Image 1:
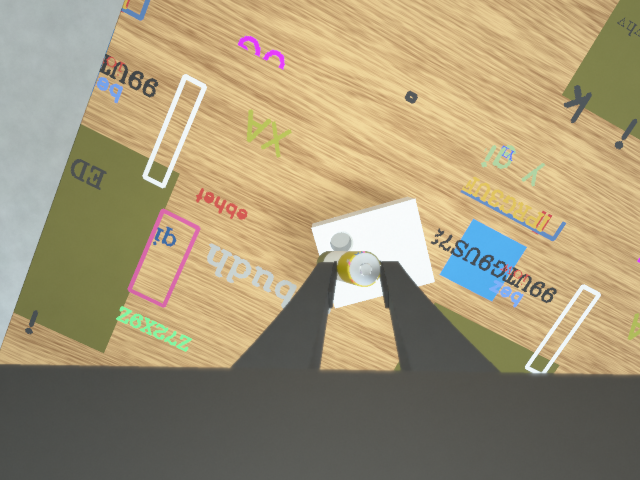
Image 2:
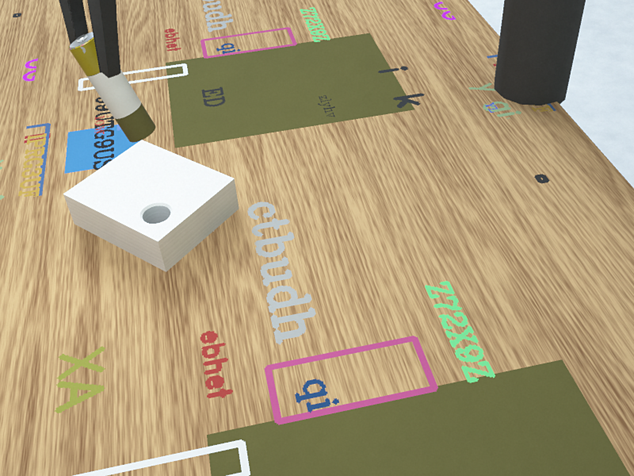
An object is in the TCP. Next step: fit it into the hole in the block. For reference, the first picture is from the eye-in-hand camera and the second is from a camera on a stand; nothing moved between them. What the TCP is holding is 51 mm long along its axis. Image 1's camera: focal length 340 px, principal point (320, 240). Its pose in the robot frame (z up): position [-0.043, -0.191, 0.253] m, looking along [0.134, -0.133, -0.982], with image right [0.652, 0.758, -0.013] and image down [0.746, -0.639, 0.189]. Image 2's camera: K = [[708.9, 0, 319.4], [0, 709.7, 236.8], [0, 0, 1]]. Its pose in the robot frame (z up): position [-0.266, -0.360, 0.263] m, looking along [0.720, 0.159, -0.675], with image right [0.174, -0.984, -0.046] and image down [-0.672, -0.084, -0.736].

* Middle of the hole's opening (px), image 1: (340, 243)
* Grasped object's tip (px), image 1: (329, 264)
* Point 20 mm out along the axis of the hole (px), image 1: (342, 249)
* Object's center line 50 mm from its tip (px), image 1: (365, 269)
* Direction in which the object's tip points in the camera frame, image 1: [-0.25, 0.03, 0.97]
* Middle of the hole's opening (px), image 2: (156, 213)
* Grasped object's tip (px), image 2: (142, 133)
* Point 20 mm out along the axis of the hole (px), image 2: (148, 183)
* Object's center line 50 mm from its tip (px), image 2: (82, 39)
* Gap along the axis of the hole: 54.6 mm
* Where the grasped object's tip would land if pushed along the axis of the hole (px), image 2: (165, 220)
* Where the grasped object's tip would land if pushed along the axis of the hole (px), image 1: (328, 243)
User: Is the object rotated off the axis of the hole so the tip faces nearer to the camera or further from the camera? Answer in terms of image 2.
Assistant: Nearer
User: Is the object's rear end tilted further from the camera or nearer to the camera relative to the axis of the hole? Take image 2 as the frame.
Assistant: Further
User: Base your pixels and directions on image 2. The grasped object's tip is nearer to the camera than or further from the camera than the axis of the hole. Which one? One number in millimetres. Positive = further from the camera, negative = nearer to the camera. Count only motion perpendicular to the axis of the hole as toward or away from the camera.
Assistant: -8.1
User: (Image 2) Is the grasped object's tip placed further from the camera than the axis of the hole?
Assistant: No
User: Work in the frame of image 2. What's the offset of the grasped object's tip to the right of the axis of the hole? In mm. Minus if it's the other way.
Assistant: 3.5
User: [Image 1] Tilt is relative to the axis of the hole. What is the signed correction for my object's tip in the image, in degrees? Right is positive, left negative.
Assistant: 15°
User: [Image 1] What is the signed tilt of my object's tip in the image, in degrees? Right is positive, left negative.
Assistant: -15°
